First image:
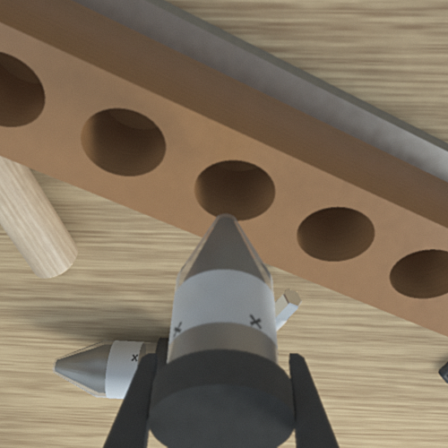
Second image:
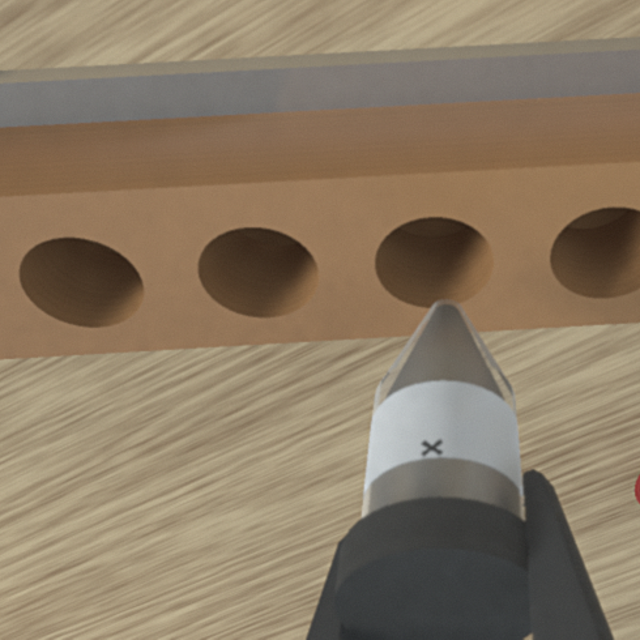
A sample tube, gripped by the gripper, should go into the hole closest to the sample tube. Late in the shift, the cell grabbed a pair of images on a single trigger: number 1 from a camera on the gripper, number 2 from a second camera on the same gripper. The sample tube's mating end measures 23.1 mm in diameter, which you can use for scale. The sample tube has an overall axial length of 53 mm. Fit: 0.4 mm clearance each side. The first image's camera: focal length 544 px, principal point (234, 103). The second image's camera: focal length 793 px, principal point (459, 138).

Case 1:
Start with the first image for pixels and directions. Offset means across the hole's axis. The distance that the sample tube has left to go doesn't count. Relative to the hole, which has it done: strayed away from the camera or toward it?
toward
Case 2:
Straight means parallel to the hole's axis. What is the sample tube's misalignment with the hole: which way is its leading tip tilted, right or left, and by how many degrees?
Left, 3 degrees
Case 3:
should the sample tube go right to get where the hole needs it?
yes
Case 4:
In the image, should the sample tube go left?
No
